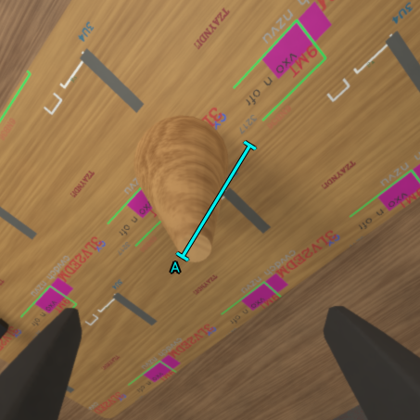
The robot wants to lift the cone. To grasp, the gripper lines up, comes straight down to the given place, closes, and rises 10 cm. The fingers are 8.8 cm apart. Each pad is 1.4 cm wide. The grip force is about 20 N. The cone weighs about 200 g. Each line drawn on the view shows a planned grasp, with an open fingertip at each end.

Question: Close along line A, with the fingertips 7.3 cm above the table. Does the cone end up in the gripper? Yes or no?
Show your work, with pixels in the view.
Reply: Open fingertips: (182, 256) and (249, 145)
Way in: clear.
The fingers overlap it by 4.0 cm from their tips.
They meet a corner or a slope.
That's too steep for friction to hold.
Answer: No
